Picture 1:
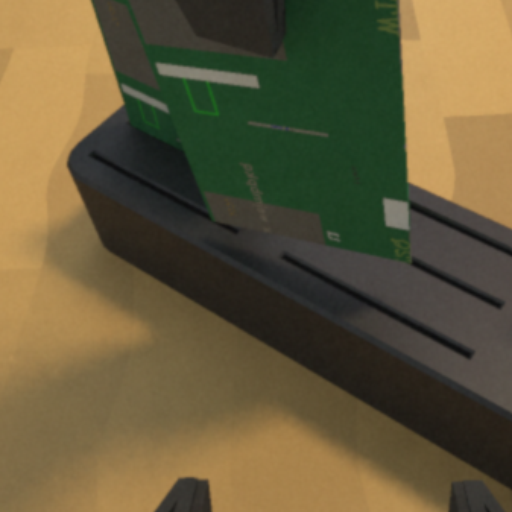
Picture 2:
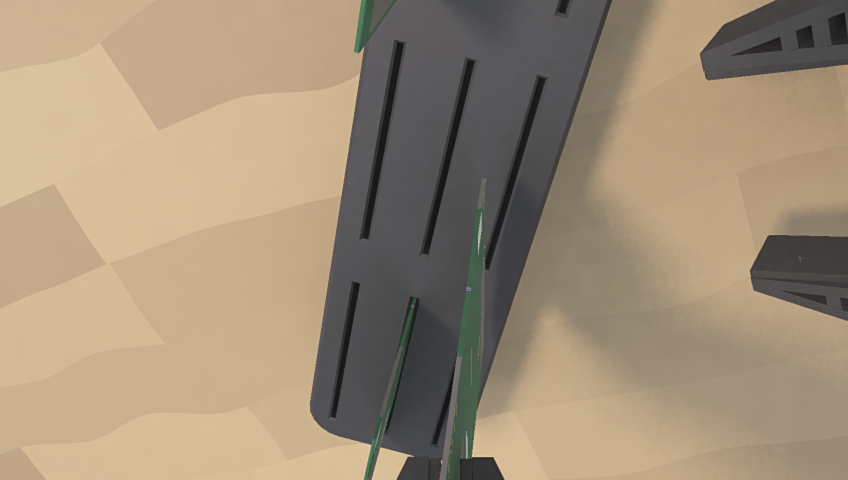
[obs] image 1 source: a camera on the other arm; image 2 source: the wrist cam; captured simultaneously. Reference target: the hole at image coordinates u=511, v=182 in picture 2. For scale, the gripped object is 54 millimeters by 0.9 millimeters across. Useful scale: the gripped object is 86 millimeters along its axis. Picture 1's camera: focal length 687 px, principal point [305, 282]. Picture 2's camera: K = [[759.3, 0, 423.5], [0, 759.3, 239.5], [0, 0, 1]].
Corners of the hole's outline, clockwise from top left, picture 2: [538, 80], [545, 82], [489, 269], [483, 268]
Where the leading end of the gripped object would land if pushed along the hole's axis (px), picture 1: [308, 262]

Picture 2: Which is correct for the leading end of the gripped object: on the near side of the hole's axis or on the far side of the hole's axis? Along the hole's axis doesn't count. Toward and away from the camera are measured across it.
Far side
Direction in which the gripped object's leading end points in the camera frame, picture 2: [0.14, -0.63, 0.77]
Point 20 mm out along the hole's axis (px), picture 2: [506, 224]
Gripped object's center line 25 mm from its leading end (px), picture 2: [474, 340]
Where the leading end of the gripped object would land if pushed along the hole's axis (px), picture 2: [486, 247]
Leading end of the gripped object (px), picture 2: [483, 267]

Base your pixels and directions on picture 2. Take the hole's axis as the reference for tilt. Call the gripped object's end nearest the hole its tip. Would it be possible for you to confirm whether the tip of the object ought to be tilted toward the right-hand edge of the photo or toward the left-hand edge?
It ought to be tilted toward the right-hand edge.
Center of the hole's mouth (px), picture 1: [371, 301]
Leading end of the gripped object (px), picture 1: [307, 240]
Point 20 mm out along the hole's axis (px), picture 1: [375, 253]

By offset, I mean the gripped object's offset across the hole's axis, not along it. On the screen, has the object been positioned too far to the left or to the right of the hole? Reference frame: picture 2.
It has been positioned too far to the left.

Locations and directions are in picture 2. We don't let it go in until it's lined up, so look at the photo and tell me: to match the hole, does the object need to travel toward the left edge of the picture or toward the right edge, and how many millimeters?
Toward the right edge, 3.8 mm

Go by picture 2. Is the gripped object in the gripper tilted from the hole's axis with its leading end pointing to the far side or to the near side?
Near side

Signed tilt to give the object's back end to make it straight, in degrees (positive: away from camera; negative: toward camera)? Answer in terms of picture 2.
-7°
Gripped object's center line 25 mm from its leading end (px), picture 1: [290, 168]

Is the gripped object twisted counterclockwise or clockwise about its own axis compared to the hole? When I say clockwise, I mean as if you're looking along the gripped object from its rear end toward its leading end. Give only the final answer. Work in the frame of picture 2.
Counterclockwise

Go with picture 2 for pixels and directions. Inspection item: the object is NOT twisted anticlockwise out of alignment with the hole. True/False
False
